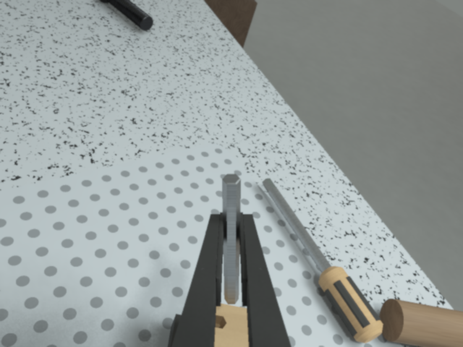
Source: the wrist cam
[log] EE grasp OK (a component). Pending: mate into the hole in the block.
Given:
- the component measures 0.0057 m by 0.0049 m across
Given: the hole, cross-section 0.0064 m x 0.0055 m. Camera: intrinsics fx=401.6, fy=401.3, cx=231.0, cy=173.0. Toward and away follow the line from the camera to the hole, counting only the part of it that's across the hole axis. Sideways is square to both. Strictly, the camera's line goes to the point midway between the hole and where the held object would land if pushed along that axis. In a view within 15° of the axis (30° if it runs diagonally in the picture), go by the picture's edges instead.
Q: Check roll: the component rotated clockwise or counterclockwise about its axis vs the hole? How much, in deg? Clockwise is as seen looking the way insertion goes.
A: counterclockwise, 2°

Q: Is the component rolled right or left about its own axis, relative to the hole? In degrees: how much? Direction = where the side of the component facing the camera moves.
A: right, 2°

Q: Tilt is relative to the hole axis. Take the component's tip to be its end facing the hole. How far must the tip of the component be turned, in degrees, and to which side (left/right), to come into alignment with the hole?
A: 16 degrees, left

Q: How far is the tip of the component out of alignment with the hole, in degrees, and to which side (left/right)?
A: 16 degrees, right
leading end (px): (231, 299)
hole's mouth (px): (219, 321)
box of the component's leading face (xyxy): [224, 293, 238, 304]
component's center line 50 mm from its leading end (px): (231, 203)
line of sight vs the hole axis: 31°
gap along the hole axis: 18 mm
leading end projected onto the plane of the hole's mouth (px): (219, 321)
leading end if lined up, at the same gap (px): (231, 299)
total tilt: 17°
